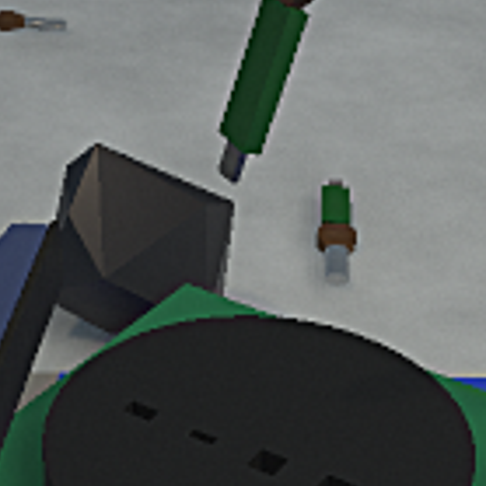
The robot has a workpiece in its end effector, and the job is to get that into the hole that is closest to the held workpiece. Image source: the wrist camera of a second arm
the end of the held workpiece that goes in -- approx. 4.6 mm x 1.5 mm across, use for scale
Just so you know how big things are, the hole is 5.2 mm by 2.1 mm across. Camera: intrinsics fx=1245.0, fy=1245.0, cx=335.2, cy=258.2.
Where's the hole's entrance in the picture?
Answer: (202,436)
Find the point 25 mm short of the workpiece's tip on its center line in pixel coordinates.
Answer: (277,31)
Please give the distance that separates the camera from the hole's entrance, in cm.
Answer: 22.7 cm
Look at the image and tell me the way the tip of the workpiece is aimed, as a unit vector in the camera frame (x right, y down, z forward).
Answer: [-0.33, 0.88, 0.33]
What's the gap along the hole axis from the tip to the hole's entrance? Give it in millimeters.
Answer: 51 mm
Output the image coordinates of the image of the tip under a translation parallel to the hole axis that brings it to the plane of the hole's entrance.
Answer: (215,429)
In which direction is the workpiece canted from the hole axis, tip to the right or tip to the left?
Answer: left
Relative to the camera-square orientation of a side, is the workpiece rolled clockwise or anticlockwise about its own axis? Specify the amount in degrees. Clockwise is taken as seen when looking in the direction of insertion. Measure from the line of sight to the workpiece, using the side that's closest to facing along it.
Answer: Unclear from this view: somewhere between 12° clockwise and 40° anticlockwise. A closer look or another angle would help.
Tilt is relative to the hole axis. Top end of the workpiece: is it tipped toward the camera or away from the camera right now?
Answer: away
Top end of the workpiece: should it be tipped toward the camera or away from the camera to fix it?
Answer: toward
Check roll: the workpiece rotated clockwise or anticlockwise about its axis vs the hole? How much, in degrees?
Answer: Hard to tell from this view: probably between 38° clockwise and 14° anticlockwise. A closer look or another angle would help.
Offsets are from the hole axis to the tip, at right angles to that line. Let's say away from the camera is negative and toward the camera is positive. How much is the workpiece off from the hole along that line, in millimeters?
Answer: -2 mm
